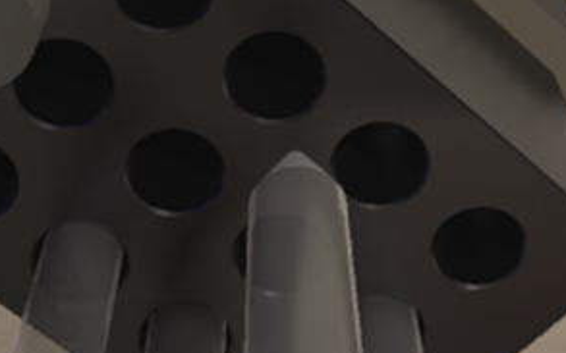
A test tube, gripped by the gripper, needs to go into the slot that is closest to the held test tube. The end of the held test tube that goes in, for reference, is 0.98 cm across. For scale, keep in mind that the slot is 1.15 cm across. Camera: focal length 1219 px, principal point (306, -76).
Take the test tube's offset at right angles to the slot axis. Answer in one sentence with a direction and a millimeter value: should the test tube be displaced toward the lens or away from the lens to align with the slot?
It should be displaced 3.1 mm toward the lens.

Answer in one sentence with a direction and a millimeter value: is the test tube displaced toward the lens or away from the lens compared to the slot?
It is displaced 3.1 mm away from the lens.

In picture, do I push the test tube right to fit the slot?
No

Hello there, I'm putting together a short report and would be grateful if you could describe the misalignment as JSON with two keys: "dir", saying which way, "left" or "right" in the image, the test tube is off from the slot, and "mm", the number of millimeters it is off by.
{"dir": "right", "mm": 2.1}
